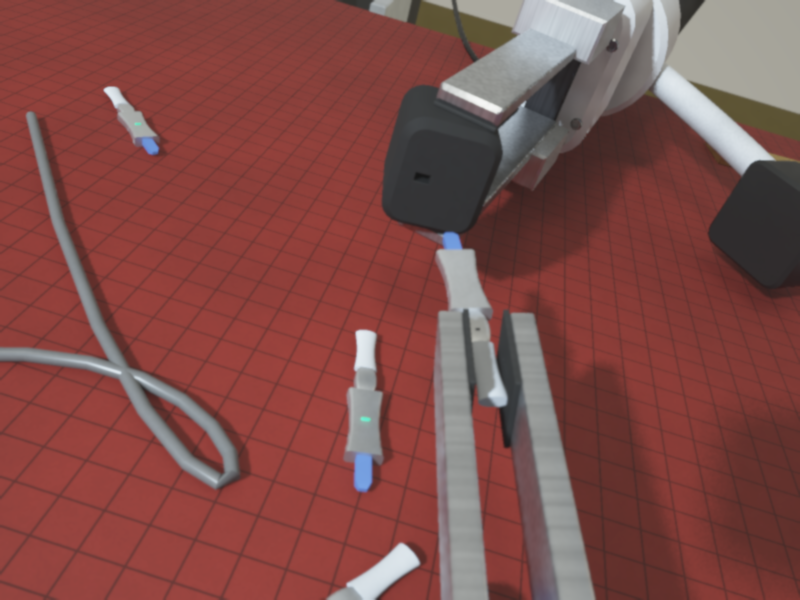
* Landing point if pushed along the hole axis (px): (446, 200)
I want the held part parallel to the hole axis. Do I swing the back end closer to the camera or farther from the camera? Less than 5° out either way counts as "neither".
neither
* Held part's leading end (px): (449, 234)
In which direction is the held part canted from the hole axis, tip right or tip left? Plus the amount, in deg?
6° left
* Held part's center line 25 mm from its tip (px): (466, 298)
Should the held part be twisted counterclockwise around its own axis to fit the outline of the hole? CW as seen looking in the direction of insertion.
No
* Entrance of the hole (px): (422, 178)
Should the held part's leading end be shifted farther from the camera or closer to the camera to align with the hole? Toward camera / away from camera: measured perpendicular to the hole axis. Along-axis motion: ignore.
Closer
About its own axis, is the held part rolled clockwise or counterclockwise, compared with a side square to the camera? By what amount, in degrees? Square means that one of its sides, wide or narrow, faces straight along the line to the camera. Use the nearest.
19° clockwise
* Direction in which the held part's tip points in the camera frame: [-0.10, -0.64, 0.76]
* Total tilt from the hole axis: 7°
